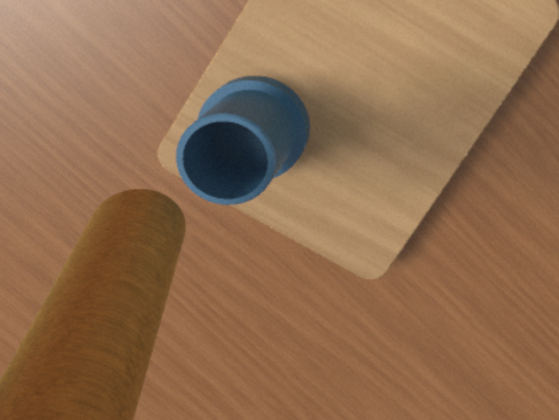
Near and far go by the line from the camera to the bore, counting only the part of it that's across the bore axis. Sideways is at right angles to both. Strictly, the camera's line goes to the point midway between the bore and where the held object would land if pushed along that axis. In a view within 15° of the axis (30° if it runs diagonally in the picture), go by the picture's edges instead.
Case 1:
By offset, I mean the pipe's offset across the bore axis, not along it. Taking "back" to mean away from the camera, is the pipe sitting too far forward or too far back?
too far back

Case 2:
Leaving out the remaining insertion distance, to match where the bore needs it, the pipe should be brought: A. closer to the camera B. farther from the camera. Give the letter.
A

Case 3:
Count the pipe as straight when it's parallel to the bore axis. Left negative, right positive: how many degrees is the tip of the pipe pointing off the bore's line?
-11.0°

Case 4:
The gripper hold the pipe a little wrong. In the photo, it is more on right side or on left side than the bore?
Left side
